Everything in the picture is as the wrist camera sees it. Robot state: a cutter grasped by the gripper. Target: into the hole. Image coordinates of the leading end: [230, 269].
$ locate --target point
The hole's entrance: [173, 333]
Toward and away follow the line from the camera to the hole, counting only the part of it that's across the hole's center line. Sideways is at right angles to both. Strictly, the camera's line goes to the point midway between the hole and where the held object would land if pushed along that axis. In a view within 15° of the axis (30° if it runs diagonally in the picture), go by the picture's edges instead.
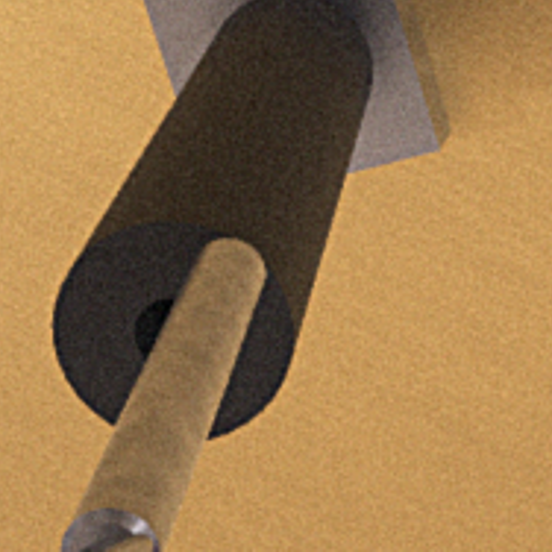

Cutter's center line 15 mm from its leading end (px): [165, 423]
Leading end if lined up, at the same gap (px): [165, 350]
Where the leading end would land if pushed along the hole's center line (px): [236, 254]
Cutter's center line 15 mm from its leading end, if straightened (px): [165, 426]
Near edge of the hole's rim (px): [187, 301]
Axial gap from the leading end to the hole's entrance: 1.7 mm

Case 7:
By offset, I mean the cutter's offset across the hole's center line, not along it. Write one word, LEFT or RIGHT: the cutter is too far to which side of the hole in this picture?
RIGHT

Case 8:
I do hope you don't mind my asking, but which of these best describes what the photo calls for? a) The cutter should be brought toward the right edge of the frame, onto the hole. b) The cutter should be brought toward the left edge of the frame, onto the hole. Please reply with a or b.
b

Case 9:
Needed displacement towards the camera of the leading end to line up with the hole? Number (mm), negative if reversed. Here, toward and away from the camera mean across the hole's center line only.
-5.7
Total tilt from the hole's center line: 1 degree
